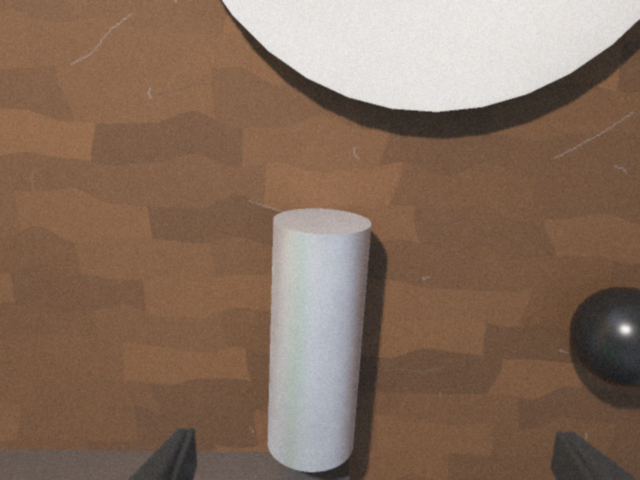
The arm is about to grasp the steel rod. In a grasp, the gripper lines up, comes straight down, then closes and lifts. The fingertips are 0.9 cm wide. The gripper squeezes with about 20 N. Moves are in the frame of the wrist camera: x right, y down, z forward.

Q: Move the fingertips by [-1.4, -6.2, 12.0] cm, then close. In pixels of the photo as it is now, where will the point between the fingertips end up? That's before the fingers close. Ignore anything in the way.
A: [311, 187]

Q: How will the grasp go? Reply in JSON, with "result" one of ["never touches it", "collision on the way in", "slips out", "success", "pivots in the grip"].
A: {"result": "never touches it"}

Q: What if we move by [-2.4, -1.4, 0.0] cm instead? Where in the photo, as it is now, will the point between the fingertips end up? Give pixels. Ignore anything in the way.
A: [248, 375]

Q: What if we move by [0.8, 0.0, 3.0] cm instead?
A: [393, 400]

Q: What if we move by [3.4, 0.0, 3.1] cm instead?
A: [499, 399]
